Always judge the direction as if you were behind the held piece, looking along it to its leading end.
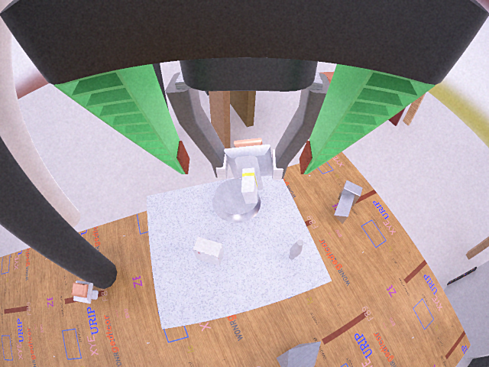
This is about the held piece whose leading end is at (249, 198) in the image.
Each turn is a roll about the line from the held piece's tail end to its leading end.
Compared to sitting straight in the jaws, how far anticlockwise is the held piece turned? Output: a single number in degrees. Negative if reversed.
-9.5
